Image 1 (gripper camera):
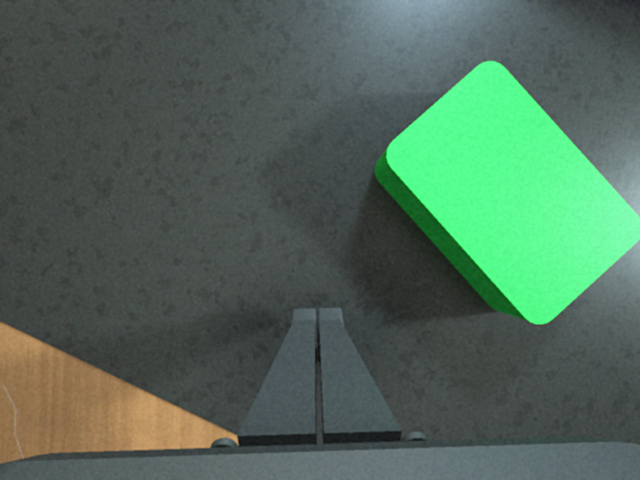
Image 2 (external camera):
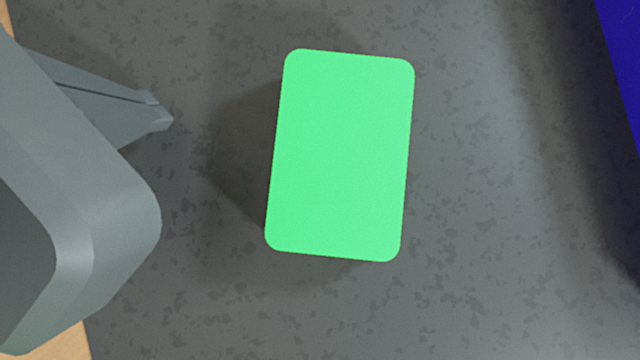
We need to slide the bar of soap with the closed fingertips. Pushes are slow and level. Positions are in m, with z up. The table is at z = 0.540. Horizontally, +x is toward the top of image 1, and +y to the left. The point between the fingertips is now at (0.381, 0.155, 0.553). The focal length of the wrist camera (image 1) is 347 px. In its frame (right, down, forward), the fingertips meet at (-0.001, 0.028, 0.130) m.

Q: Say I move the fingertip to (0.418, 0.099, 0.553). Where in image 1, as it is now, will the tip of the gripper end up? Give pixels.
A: (464, 216)

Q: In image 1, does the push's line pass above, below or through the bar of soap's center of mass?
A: Through it

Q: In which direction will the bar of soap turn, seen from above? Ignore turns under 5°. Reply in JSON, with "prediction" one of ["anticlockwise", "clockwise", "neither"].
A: {"prediction": "neither"}
